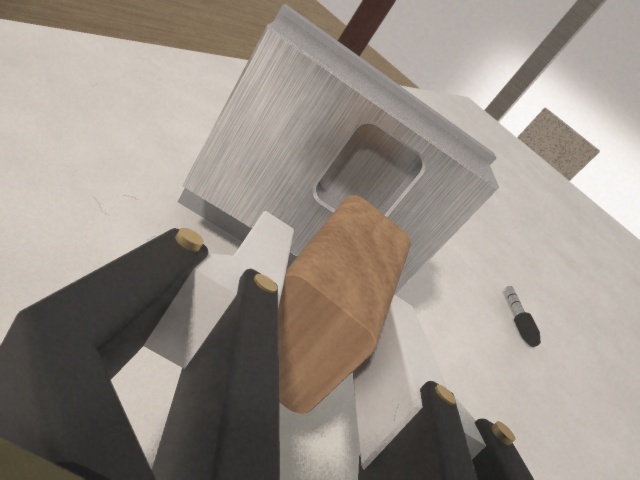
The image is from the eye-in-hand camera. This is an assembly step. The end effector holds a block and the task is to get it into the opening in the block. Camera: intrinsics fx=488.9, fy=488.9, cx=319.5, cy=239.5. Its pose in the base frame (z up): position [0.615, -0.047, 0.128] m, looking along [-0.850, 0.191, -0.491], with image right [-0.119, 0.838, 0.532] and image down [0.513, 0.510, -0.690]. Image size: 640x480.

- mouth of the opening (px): (367, 179)
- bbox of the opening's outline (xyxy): [310, 118, 428, 233]
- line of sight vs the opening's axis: 23°
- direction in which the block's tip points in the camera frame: [0.30, -0.38, 0.87]
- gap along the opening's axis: 0.0226 m
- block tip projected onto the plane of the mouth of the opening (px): (358, 218)
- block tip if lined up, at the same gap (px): (363, 208)
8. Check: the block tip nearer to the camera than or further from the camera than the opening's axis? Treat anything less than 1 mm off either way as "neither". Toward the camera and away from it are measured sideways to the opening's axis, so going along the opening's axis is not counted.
further
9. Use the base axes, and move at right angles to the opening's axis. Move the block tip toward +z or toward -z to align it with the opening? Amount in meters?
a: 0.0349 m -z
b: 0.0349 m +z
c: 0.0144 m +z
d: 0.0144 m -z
c
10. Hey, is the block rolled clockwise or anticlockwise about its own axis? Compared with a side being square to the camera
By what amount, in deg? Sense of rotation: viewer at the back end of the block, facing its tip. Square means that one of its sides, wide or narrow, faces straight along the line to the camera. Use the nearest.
clockwise, 9°
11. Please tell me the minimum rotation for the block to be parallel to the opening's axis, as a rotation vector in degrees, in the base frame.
[0, 0, 11]
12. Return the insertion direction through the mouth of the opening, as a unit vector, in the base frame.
[-1.00, 0.03, 0.00]
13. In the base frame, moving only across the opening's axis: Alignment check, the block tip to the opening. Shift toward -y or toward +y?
-y
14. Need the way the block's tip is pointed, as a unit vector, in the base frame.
[-0.98, 0.22, -0.01]
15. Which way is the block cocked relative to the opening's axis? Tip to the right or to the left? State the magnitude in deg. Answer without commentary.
right, 10°
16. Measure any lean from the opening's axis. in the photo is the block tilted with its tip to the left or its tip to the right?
right
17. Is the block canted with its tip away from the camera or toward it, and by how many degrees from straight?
Tip away from the camera, 5°
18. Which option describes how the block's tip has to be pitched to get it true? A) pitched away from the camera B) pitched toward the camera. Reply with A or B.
B
